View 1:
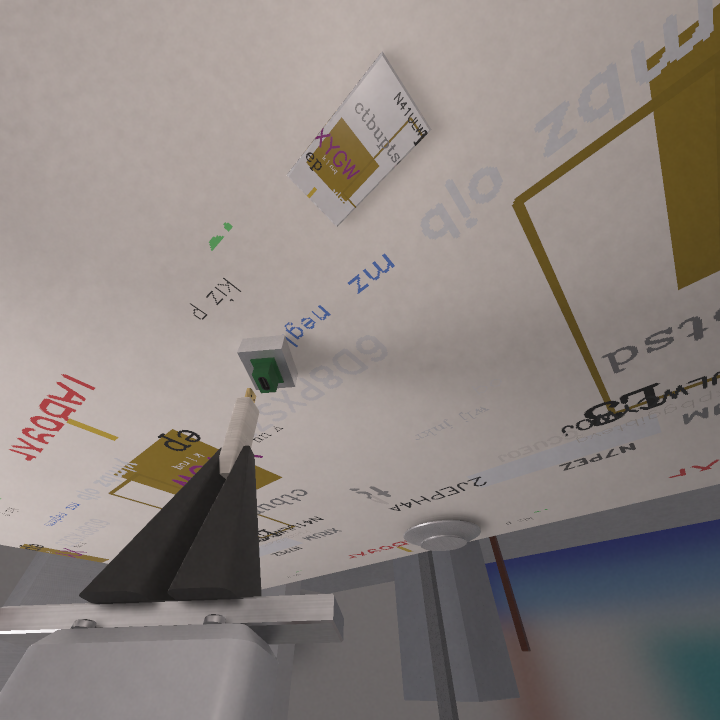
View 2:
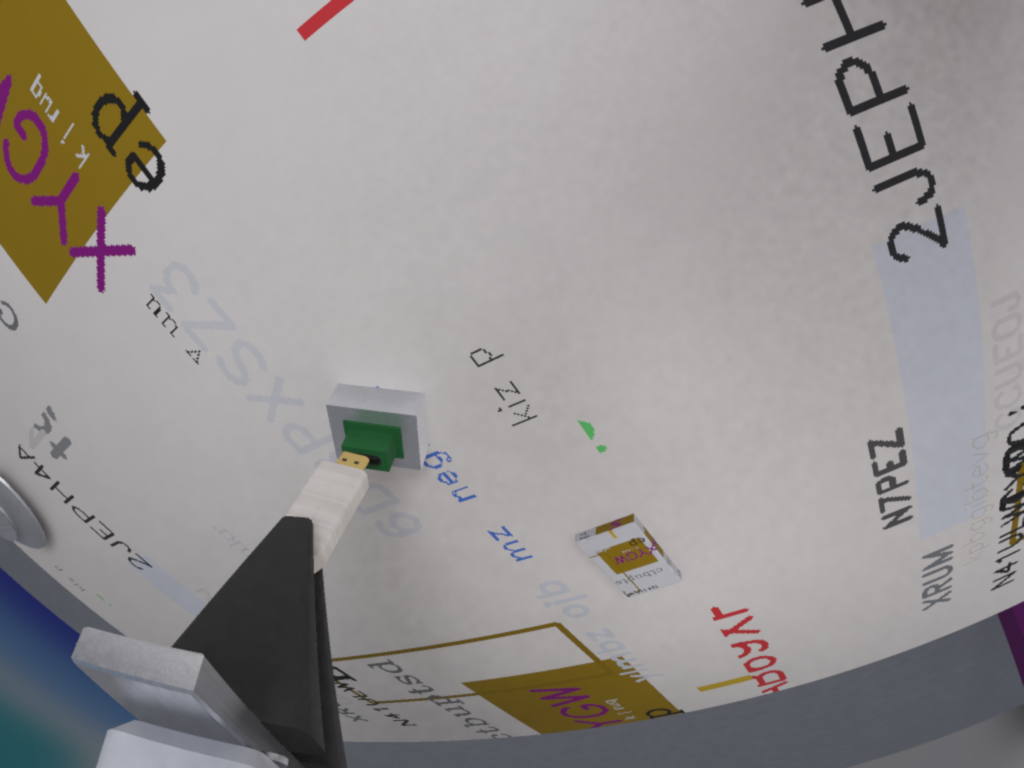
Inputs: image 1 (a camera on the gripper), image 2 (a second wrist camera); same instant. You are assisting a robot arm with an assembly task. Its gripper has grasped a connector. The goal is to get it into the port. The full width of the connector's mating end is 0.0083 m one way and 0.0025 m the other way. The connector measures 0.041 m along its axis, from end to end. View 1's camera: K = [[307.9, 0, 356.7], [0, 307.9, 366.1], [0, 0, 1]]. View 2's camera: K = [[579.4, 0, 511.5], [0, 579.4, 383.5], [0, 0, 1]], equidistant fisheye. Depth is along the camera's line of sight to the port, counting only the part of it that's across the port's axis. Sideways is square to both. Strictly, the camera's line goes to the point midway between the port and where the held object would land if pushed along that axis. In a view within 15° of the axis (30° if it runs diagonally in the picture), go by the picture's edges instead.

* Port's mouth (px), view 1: (264, 383)
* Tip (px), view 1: (251, 392)
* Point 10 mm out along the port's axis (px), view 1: (259, 399)
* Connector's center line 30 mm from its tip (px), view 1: (236, 451)
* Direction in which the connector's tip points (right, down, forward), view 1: [0.00, -0.78, 0.63]
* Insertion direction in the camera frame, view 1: [-0.01, -0.70, 0.71]
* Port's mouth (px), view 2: (365, 459)
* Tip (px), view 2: (356, 456)
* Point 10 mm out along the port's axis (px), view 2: (354, 484)
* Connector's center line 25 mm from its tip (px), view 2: (315, 521)
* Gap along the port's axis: 5 mm
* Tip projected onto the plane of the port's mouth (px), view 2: (361, 445)
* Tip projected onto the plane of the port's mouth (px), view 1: (253, 385)
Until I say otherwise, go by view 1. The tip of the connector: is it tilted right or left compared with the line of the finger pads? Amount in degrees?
Right, 2°
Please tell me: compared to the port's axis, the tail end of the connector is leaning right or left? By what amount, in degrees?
Right, 2°
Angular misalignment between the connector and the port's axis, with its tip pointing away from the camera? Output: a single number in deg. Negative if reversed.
-6
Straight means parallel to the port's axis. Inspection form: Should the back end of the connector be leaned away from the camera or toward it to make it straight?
The back end should be leaned 6° toward the camera.
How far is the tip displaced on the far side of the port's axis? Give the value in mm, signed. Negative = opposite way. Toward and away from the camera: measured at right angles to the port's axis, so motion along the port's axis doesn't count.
3
